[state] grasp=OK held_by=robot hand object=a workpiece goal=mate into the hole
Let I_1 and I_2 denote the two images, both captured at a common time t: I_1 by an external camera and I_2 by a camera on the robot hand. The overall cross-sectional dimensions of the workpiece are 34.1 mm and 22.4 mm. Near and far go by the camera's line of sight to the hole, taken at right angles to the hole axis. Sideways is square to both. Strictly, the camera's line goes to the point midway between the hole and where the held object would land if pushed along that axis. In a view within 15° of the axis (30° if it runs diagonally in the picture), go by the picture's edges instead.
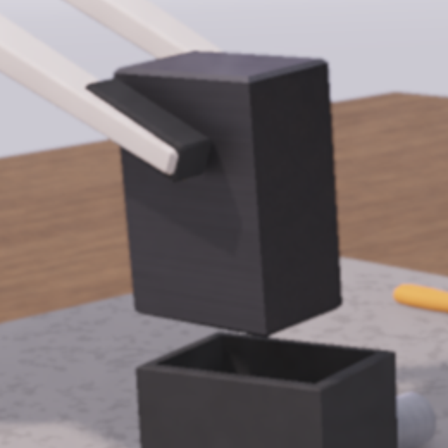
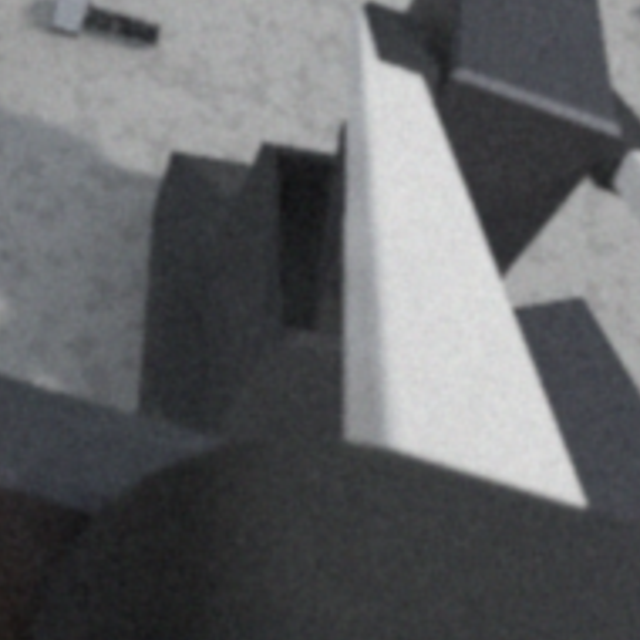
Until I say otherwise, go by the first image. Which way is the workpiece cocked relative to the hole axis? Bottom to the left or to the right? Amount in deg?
1.4° right
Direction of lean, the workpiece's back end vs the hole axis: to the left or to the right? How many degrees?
1.4° left
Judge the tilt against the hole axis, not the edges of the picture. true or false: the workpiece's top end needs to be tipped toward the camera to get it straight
false
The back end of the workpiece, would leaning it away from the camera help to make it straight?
Yes
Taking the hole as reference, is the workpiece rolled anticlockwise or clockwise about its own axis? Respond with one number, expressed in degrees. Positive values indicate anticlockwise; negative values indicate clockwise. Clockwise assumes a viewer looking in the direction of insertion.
-9.9
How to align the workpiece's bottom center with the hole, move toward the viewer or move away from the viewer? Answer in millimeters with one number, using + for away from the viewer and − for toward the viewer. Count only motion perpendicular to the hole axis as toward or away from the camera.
1.1
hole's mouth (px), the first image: (265, 358)
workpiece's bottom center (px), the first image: (238, 312)
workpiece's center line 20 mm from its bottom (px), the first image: (230, 210)
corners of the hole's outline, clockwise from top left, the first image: (153, 364), (221, 334), (377, 352), (315, 384)
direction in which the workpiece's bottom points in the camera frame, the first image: [0.07, 0.95, 0.31]
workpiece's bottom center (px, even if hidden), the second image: (390, 230)
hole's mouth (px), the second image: (348, 244)
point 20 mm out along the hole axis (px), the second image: (389, 169)
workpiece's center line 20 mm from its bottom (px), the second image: (442, 151)
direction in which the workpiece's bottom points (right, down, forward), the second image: [-0.32, 0.69, 0.65]
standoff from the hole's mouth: 9.8 mm
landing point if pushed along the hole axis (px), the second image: (370, 264)
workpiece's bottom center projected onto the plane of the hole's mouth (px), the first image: (240, 361)
